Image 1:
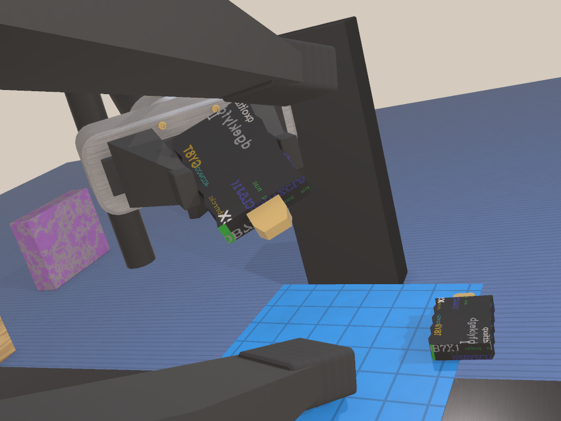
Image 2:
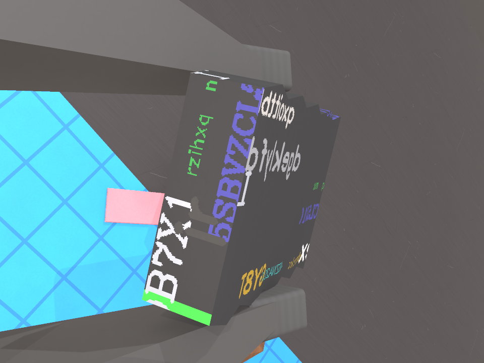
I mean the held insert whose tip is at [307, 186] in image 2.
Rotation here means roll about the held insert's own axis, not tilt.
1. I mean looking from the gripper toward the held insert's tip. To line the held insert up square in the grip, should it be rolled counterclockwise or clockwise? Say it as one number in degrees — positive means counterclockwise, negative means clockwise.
18
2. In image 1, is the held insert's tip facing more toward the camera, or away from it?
toward
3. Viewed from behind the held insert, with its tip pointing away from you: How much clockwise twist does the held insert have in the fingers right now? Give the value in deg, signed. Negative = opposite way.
18
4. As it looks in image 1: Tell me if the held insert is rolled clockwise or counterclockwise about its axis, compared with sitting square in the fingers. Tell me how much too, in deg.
counterclockwise, 18°
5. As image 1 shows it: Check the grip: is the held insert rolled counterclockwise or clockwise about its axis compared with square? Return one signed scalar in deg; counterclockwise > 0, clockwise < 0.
18
